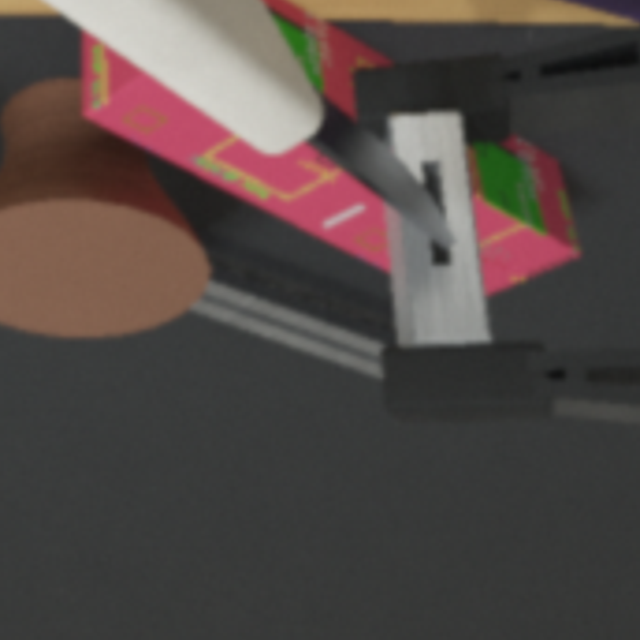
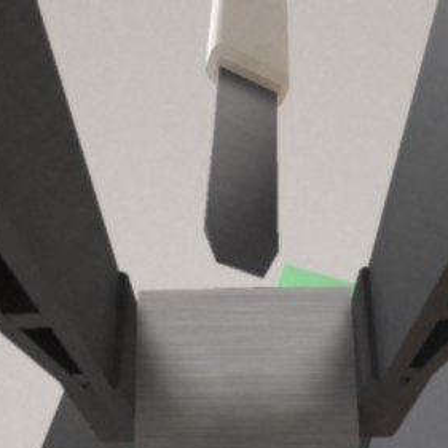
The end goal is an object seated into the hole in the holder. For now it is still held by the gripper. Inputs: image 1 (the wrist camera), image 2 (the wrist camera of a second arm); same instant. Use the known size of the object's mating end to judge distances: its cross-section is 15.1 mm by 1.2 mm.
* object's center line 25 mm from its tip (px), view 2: [243, 187]
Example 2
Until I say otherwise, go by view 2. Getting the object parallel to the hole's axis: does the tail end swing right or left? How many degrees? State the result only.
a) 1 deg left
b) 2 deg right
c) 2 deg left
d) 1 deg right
c
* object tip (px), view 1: [440, 216]
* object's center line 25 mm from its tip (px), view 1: [385, 172]
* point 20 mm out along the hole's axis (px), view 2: [251, 203]
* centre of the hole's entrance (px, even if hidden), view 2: [253, 301]
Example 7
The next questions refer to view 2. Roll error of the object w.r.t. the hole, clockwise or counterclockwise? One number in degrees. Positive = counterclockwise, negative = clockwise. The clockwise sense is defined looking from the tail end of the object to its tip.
23
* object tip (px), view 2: [240, 269]
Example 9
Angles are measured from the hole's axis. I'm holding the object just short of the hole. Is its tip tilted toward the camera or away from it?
Toward the camera.
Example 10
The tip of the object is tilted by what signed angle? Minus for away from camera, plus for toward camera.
+20°
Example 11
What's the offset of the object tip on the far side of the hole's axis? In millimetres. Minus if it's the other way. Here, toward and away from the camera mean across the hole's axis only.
0.0
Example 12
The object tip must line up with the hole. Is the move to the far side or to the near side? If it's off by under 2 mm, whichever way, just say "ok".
ok
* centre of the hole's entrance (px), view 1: [436, 212]
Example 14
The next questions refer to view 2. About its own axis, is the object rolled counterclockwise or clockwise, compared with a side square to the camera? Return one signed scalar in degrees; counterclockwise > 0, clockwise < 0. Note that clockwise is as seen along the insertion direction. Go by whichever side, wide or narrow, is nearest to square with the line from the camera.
21
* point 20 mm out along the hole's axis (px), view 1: [444, 178]
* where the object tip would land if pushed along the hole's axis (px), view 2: [241, 302]
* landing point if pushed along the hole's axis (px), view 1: [437, 226]
